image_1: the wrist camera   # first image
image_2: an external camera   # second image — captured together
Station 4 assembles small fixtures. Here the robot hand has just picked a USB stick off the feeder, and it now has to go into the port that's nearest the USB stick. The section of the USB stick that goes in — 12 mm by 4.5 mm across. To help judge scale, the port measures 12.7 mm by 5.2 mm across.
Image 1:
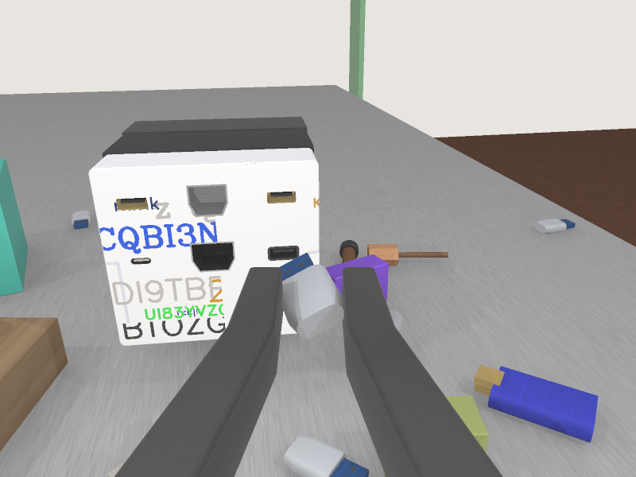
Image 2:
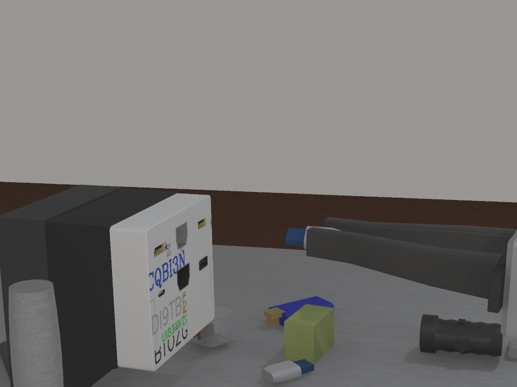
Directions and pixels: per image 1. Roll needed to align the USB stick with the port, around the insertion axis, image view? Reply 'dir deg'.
cw 24

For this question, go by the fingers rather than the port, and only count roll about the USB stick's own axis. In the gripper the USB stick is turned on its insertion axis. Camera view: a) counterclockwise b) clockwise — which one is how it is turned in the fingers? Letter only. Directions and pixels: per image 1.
a

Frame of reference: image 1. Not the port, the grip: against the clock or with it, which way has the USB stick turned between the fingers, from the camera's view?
against

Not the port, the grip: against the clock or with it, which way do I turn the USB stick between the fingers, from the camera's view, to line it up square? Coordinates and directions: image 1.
with

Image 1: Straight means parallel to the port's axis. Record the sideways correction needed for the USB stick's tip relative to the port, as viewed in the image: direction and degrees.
Right, 8°

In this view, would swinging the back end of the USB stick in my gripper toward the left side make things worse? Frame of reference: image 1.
No

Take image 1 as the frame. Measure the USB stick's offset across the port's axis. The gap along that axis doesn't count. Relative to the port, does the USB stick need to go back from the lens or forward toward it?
Forward toward the lens, 4.8 mm.

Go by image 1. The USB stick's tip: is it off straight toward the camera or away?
Toward, by 3°.

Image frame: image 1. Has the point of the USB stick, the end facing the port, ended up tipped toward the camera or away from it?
Toward the camera

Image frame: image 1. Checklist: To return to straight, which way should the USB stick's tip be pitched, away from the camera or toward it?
The tip should be pitched 3° away from the camera.
